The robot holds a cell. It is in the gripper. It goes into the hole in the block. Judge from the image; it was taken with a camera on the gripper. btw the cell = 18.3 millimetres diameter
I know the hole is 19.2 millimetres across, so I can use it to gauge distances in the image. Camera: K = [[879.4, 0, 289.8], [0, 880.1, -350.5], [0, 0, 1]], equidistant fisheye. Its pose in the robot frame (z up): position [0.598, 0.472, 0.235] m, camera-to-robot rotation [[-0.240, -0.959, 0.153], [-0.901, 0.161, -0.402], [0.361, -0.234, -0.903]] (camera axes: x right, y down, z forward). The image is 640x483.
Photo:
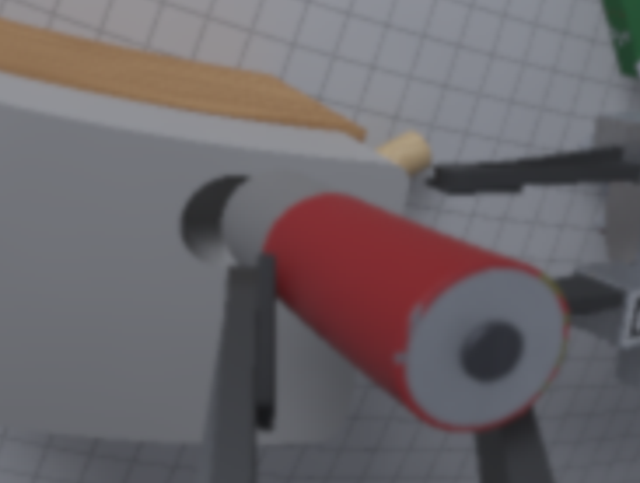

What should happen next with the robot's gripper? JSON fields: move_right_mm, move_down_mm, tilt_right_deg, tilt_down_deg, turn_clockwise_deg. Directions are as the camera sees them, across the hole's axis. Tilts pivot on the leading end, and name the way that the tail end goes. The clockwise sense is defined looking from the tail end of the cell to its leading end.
{"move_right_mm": -0.7, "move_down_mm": 8.5, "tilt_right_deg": 3, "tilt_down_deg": 10, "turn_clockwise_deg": 0}
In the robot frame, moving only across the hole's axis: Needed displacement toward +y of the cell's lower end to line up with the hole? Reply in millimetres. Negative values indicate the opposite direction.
+2.8
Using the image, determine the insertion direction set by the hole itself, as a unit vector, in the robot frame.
[0.00, 0.00, -1.00]
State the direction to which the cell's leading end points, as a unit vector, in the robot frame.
[-0.18, -0.01, -0.98]
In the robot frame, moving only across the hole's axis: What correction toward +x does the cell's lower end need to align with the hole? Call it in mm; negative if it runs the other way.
-8.1
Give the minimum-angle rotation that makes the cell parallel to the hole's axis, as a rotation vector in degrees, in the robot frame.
[1, -10, 0]
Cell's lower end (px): (278, 223)
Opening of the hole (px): (231, 221)
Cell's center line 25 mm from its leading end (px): (334, 260)
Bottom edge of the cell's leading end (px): (281, 276)
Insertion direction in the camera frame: [-0.36, 0.23, 0.90]
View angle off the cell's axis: 21°
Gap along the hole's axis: 22.6 mm
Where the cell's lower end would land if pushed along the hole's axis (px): (234, 179)
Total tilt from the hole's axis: 10°
